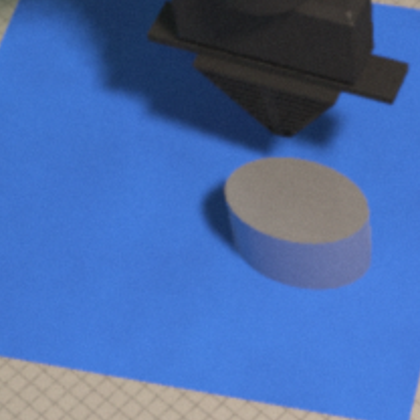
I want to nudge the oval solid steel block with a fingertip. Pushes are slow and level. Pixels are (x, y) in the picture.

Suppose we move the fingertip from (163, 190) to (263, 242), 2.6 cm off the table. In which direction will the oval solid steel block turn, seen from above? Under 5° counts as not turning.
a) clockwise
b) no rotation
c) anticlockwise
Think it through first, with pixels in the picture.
In the picture, it goes mostly right.
The center of mass is at (299, 223). Projected to the push's height, it's at (298, 217).
The push's line passes below the center of mass.
Pushing right, below the center of mass, turns it counterclockwise.
Answer: c
